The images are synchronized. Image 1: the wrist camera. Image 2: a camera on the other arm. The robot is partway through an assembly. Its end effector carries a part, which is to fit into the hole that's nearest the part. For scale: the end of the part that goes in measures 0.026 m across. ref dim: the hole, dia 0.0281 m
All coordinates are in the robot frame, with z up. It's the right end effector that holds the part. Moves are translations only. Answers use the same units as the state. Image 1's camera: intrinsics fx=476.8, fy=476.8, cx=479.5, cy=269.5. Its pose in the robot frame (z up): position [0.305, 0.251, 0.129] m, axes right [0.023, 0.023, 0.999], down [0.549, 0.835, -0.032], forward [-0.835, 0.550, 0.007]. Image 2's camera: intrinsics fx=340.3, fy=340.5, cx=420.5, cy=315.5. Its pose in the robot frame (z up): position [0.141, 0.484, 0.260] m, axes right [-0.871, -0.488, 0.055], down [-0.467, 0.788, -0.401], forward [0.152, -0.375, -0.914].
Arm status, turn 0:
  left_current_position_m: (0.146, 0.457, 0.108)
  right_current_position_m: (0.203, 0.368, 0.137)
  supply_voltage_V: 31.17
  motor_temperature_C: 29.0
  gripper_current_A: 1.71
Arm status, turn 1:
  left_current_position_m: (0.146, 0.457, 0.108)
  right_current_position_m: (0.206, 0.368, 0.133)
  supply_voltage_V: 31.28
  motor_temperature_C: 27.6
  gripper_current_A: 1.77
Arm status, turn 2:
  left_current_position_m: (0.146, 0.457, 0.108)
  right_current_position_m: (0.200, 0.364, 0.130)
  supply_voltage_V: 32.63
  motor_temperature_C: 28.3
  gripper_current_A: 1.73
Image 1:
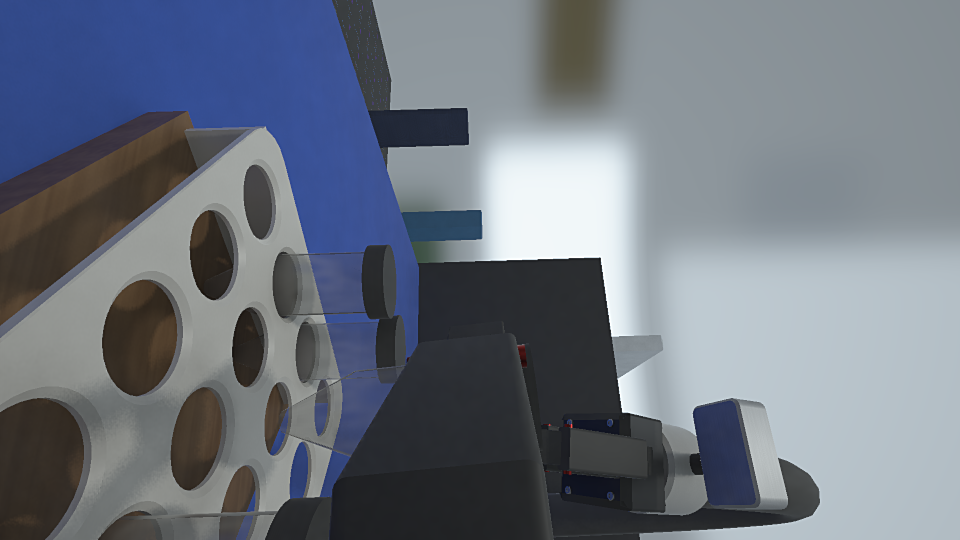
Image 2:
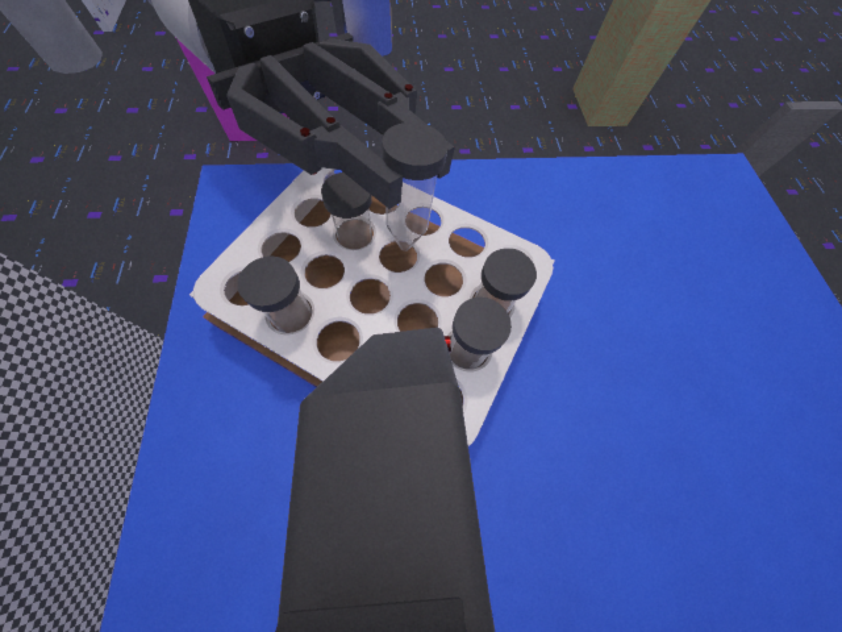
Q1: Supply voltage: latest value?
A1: 32.63 V
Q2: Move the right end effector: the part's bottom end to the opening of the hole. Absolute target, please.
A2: (0.207, 0.361, 0.111)
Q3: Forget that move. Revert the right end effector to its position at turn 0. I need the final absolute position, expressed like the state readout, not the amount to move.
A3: (0.203, 0.368, 0.137)
